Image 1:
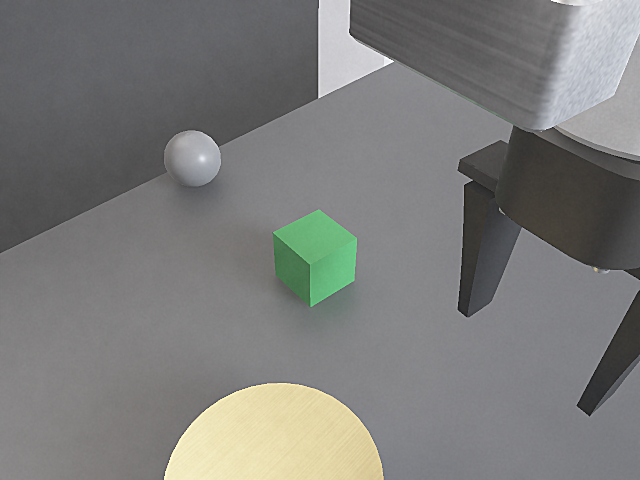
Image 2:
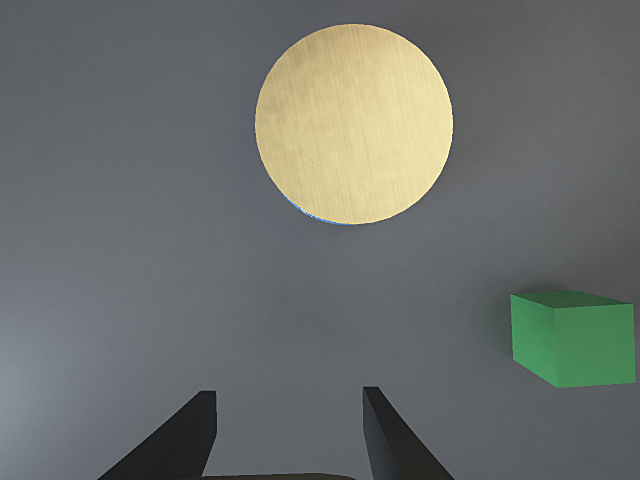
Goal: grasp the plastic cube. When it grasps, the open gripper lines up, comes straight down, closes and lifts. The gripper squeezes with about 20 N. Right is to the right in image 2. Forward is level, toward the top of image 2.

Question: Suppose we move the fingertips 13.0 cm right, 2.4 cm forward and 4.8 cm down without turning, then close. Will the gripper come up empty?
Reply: No

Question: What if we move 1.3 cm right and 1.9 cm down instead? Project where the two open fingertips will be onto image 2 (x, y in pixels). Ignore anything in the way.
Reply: [258, 389] and [386, 386]
